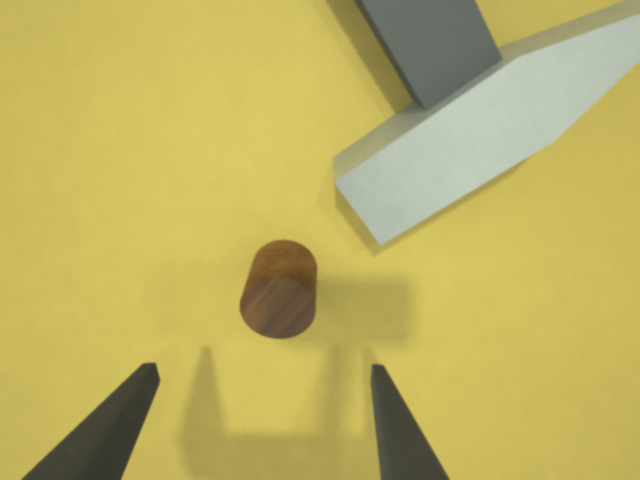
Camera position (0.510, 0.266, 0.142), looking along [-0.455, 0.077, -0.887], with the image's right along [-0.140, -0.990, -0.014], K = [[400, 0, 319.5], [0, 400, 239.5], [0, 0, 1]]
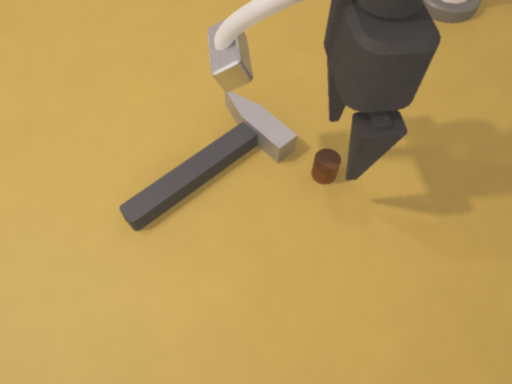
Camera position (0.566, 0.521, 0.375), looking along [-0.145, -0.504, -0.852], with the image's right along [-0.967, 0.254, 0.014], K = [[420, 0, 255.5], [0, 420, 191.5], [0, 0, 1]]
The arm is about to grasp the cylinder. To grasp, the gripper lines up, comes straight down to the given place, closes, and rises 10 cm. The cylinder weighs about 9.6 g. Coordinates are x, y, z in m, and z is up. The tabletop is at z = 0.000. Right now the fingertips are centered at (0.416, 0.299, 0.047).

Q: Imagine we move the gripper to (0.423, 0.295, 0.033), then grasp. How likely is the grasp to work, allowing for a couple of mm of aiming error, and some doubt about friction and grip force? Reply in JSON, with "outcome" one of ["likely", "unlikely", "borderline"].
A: {"outcome": "unlikely"}
